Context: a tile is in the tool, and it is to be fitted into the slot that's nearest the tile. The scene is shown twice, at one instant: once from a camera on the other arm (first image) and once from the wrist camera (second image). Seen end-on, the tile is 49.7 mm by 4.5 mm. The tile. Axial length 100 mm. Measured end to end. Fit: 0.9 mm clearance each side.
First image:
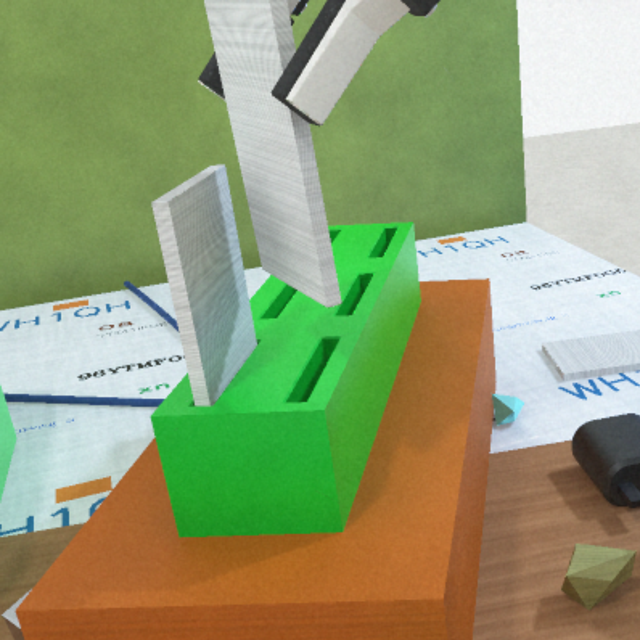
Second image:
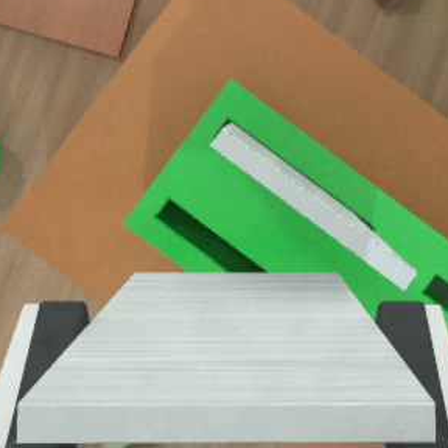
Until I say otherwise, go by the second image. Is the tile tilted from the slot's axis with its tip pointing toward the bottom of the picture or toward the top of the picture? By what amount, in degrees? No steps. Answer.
3° down
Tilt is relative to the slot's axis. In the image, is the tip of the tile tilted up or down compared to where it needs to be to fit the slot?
down
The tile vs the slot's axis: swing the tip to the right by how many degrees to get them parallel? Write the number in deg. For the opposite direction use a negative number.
0
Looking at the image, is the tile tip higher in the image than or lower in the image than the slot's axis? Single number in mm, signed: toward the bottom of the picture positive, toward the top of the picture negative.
-0.5
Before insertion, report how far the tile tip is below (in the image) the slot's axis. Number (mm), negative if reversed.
-0.5
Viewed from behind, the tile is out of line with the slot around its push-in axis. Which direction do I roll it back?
Clockwise
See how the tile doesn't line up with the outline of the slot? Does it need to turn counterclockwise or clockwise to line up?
clockwise
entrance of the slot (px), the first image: (314, 366)
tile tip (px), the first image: (299, 285)
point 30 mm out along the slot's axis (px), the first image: (300, 275)
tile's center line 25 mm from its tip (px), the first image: (283, 205)
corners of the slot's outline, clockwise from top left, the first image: (321, 337), (339, 336), (305, 401), (284, 402)
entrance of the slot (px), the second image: (236, 263)
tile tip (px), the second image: (236, 282)
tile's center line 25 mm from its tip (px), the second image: (235, 301)
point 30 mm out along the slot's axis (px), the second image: (234, 287)
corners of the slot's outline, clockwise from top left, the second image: (169, 198), (316, 309), (303, 328), (155, 217)
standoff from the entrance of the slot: 26.9 mm
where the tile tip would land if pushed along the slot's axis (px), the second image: (237, 261)
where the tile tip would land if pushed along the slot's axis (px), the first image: (312, 366)
